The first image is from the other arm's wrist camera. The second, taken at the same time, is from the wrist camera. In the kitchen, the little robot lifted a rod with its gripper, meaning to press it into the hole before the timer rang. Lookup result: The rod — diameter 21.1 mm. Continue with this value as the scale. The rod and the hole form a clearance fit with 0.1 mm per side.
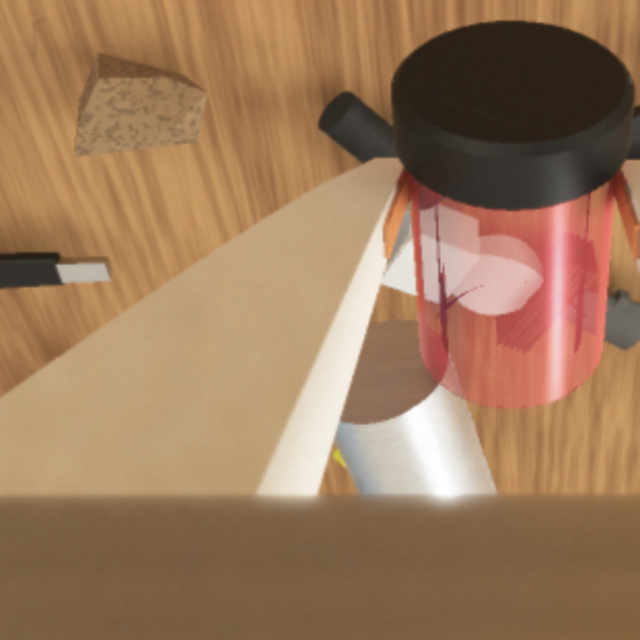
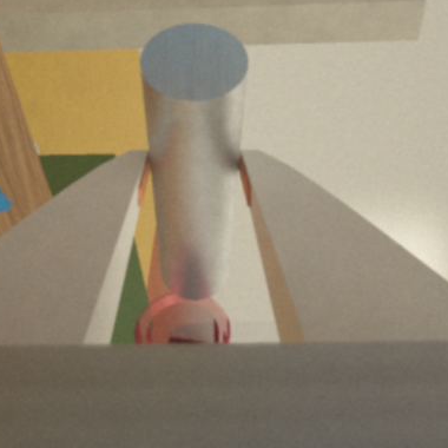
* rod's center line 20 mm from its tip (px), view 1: (414, 453)
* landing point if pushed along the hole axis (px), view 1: (379, 356)
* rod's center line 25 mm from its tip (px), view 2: (194, 228)
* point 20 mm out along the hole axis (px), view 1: (511, 423)
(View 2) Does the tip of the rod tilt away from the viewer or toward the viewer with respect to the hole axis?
away
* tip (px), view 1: (380, 369)
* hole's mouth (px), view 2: (182, 329)
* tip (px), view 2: (194, 268)
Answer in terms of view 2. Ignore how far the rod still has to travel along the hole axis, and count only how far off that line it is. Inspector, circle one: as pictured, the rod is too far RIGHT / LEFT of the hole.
Right
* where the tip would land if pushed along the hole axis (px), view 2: (195, 274)
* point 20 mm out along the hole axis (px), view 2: (180, 288)
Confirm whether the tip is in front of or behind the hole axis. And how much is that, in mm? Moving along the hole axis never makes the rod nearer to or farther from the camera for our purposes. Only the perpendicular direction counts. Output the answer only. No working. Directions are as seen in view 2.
19.5 mm behind
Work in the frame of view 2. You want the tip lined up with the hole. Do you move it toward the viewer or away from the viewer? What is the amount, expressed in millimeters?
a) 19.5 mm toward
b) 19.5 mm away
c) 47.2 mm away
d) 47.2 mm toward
a
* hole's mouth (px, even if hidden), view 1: (511, 339)
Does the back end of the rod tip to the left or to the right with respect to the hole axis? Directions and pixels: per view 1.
right
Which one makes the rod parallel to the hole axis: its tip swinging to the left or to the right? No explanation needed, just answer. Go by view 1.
right
